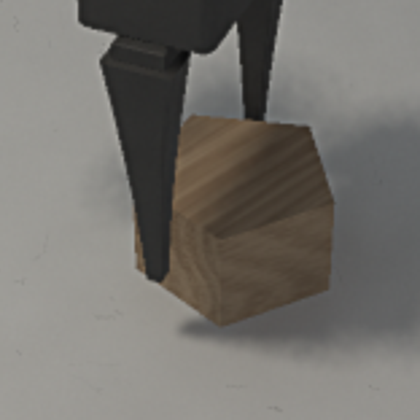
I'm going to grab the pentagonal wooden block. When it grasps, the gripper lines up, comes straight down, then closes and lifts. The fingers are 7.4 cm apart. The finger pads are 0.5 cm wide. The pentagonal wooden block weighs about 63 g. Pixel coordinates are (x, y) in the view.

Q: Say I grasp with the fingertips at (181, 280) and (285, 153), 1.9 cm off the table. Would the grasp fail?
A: No
